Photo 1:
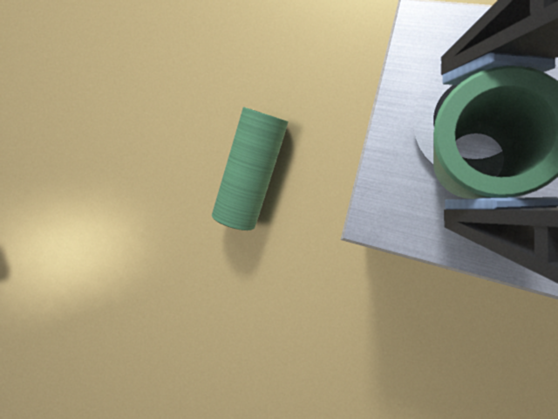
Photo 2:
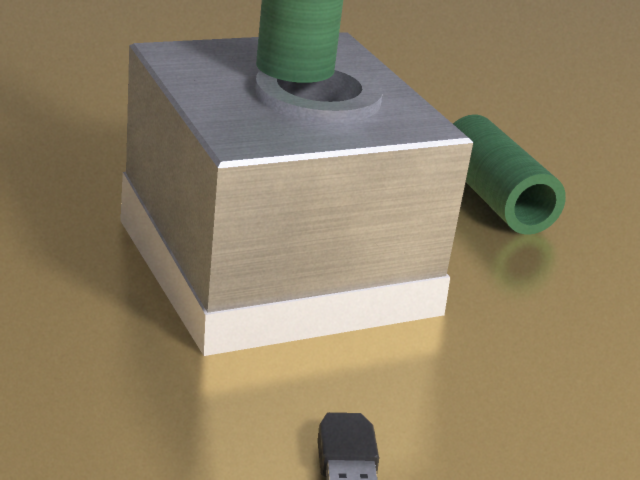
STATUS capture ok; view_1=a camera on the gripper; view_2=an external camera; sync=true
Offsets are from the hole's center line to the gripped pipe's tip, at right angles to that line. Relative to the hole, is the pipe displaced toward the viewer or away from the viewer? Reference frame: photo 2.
Away from the viewer

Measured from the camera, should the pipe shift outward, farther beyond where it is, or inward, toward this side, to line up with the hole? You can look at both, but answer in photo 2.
Inward

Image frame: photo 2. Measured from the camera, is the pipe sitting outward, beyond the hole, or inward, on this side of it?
Outward

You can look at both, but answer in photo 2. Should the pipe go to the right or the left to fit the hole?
It should go to the right.

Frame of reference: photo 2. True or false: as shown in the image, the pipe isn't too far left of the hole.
False
